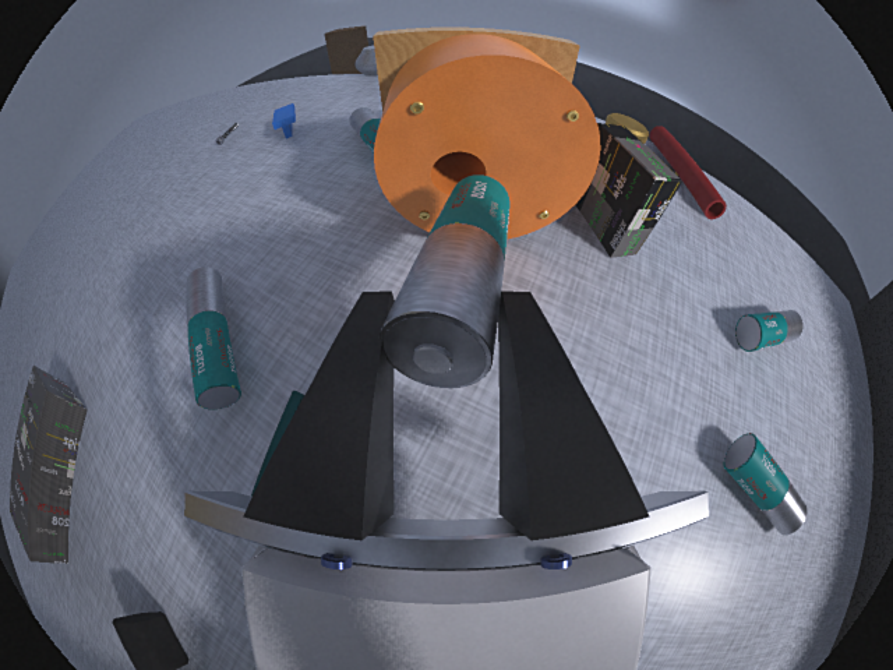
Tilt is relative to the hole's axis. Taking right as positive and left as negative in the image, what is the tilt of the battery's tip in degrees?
11°
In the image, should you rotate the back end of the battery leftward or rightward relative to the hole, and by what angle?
Rightward, 11°
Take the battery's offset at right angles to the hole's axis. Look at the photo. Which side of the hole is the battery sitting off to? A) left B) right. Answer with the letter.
B
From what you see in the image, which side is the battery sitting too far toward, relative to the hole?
The right
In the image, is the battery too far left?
No
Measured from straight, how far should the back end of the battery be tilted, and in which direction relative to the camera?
19°, away from the camera
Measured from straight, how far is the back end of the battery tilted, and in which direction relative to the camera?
19°, toward the camera
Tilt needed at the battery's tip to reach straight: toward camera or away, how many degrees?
Toward, 19°
